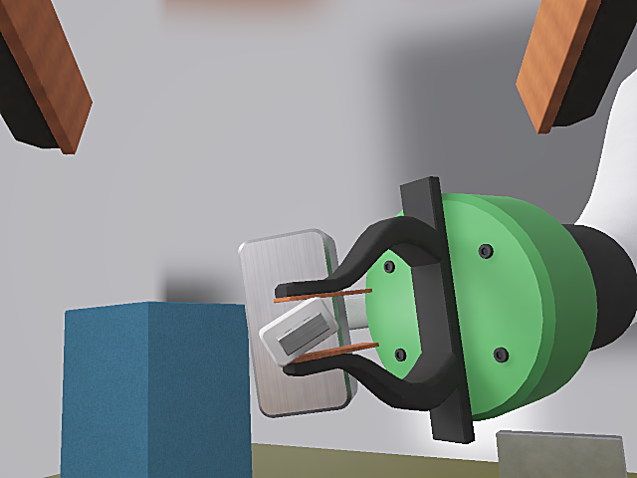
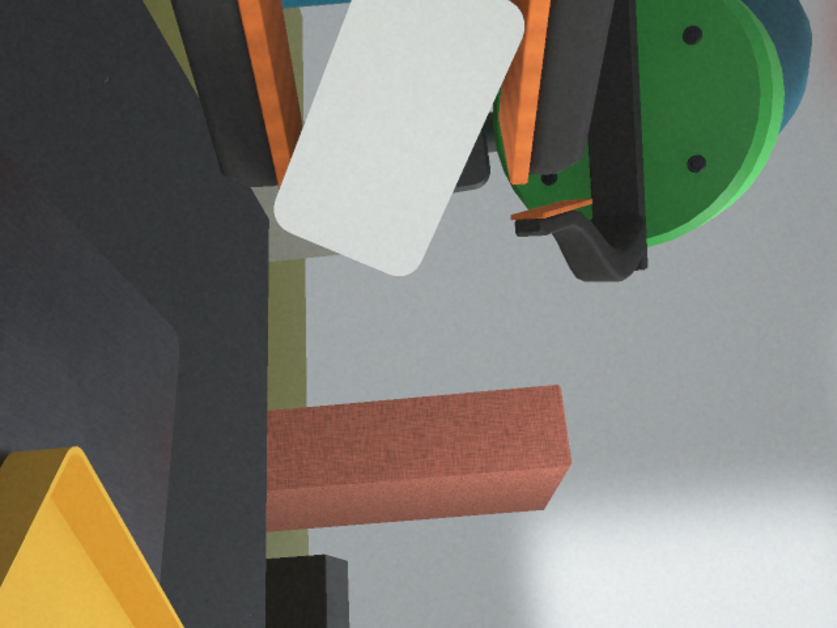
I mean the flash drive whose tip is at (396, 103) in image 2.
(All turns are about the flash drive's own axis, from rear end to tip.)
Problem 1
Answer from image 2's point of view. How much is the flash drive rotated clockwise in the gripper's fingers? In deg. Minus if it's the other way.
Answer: 26
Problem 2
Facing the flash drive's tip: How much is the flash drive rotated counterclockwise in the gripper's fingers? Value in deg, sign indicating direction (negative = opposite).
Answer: 26
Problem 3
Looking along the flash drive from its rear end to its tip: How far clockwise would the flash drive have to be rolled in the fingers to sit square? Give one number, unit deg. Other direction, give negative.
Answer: -26
